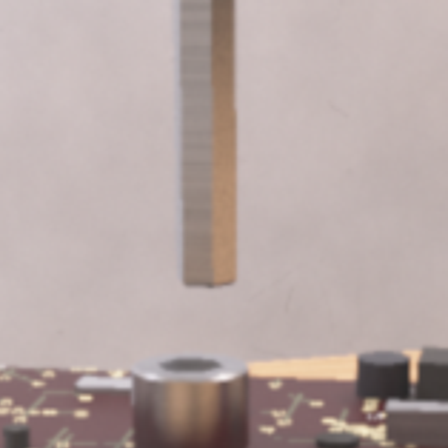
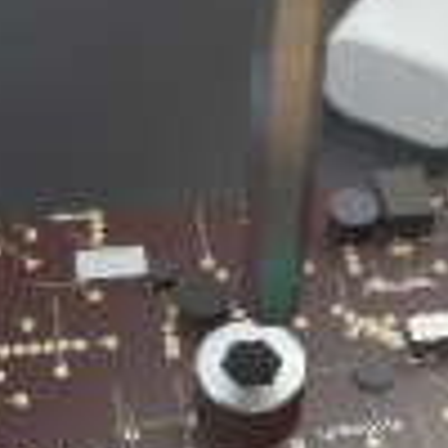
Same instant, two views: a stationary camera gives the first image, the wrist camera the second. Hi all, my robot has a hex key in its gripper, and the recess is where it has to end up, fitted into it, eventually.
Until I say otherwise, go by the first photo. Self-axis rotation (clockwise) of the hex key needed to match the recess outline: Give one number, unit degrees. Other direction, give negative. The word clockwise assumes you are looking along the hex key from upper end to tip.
-7
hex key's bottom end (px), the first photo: (206, 282)
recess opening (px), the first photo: (190, 365)
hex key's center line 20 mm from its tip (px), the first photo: (205, 119)
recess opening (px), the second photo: (251, 363)
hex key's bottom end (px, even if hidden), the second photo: (270, 308)
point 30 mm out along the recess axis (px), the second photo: (264, 208)
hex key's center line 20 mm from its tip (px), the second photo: (279, 199)
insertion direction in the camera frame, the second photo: [0.00, 0.76, 0.64]
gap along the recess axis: 10.4 mm
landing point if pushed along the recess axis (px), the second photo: (265, 357)
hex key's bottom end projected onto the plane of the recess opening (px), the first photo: (206, 364)
